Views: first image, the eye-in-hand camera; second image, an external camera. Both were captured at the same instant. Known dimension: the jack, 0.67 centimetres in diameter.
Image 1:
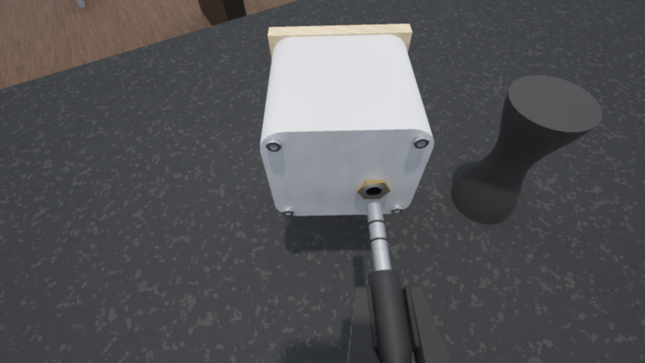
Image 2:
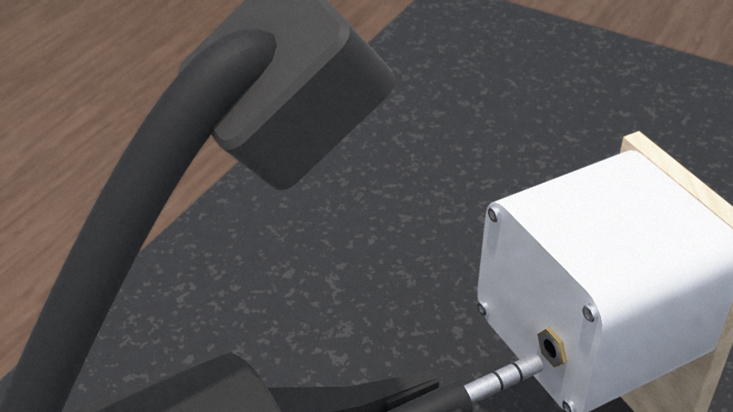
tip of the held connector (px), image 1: [373, 204]
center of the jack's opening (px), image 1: [373, 191]
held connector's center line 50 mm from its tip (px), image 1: [391, 336]
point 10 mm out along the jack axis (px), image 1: [376, 212]
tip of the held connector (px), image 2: [539, 361]
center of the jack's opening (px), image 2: [550, 348]
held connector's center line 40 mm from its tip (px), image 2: [435, 410]
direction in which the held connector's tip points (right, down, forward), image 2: [0.87, -0.32, 0.37]
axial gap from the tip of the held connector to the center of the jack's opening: 3.6 mm
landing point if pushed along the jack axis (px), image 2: [548, 357]
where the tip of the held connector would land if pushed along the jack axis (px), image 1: [372, 197]
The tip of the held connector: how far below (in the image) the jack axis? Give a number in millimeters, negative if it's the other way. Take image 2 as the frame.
2.4
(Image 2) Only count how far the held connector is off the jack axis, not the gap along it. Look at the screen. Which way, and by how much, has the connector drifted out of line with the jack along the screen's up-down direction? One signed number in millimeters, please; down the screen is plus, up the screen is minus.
+2.4 mm
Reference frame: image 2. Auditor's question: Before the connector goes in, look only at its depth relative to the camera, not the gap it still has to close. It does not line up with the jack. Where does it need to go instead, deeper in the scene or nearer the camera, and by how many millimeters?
Nearer the camera, 3.7 mm
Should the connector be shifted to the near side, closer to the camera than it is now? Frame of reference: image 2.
Yes
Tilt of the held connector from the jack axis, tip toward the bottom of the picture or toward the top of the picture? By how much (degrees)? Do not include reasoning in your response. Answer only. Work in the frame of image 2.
up, 0.4°
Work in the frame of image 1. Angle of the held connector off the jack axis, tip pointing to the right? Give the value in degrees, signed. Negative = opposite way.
-0.5
